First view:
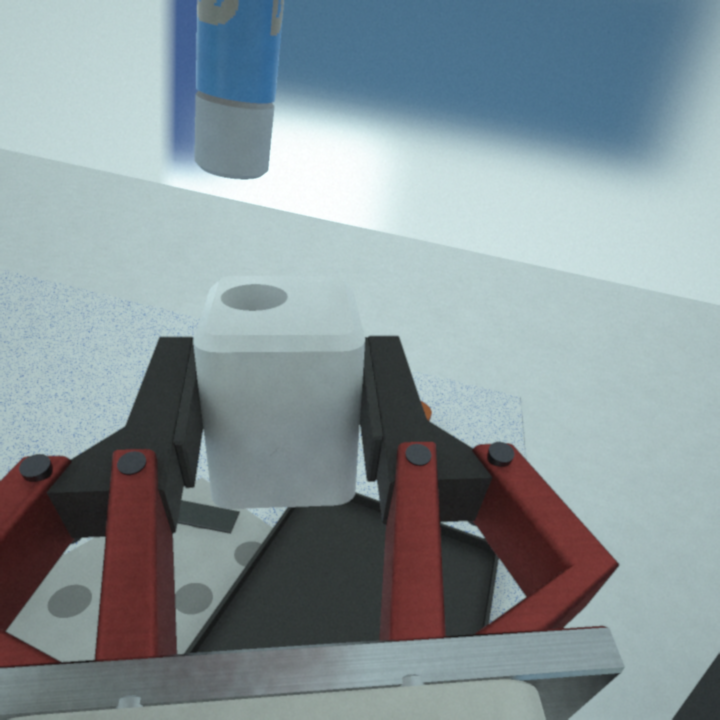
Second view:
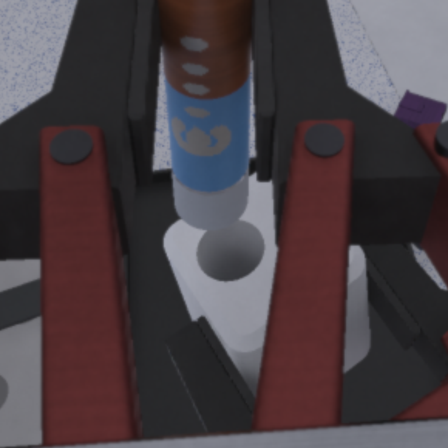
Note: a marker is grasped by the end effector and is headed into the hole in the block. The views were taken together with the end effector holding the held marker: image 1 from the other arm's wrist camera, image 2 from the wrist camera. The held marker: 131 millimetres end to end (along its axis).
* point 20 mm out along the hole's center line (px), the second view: [216, 198]
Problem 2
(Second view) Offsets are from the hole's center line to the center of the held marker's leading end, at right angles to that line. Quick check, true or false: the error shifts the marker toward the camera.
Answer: True
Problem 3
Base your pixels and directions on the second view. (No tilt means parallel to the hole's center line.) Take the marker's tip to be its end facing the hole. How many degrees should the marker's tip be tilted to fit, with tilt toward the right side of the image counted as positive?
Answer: 7.9°
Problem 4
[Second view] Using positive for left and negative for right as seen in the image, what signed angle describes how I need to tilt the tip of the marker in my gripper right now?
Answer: -7.9°
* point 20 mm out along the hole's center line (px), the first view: [249, 205]
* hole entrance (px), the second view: [230, 249]
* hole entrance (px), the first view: [254, 296]
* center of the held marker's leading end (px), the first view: [232, 169]
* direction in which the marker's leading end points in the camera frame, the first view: [-0.18, 0.82, 0.54]
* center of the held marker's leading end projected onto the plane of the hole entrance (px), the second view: [232, 273]
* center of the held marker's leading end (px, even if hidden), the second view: [211, 201]
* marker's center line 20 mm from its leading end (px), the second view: [209, 134]
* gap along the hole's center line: 2.8 cm
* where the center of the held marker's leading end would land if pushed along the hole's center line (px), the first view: [240, 306]
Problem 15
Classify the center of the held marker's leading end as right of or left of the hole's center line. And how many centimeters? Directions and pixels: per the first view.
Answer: 0.3 cm left
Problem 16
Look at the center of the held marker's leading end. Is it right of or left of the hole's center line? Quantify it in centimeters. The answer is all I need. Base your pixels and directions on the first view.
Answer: 0.3 cm left
